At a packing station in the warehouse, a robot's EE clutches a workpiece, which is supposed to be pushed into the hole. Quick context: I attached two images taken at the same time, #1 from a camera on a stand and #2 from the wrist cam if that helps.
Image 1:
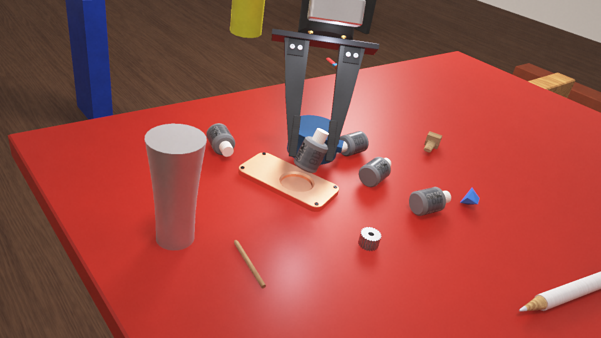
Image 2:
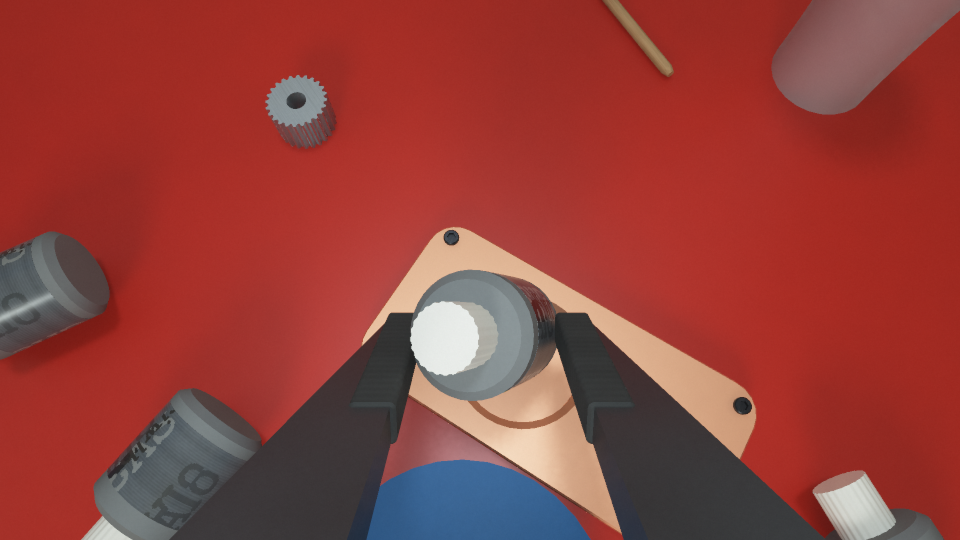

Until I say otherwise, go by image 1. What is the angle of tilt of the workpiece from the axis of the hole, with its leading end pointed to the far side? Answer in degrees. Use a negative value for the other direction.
-17

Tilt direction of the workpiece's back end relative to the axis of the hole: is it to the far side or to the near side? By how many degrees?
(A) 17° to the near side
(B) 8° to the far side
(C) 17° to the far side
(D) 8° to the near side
C

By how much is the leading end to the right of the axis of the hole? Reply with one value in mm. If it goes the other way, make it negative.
5.0

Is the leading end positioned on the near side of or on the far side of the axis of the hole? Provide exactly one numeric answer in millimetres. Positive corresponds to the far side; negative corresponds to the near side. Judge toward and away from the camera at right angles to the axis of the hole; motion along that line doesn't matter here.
-3.1
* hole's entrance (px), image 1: [296, 181]
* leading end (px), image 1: [304, 167]
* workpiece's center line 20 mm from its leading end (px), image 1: [312, 151]
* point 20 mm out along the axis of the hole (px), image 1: [299, 165]
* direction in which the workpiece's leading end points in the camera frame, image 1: [-0.44, 0.86, 0.26]
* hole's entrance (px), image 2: [521, 359]
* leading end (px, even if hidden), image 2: [508, 329]
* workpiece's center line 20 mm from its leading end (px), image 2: [483, 332]
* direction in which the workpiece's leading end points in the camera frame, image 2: [0.31, 0.06, 0.95]
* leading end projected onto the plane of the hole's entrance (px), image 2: [505, 346]
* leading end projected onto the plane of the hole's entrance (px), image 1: [301, 183]
